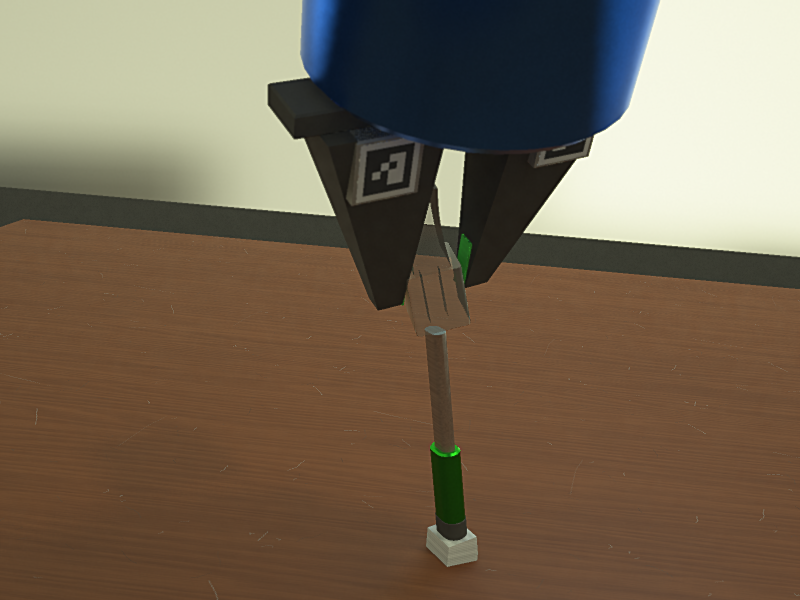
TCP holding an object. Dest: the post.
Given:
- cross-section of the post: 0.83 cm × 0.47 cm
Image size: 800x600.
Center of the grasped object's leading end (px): (438, 316)
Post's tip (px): (435, 330)
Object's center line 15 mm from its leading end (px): (429, 269)
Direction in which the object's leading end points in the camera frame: [0.18, 0.88, 0.44]
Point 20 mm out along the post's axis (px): (429, 267)
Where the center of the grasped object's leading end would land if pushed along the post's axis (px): (440, 347)
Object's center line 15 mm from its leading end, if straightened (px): (433, 266)
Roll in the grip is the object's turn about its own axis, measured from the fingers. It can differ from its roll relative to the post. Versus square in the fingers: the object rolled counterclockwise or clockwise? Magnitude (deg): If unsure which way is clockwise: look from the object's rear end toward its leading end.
19° clockwise
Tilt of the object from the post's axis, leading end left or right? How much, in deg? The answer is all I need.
5° right
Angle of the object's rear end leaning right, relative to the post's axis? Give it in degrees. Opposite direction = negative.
-5
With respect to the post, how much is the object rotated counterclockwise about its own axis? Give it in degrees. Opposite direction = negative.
-19
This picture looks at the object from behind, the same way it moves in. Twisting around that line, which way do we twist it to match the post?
Counterclockwise.
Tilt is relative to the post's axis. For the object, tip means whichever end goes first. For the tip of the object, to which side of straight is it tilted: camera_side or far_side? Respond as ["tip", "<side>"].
["tip", "far_side"]
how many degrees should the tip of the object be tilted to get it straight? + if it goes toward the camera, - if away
+7°
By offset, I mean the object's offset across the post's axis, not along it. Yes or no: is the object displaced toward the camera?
Yes
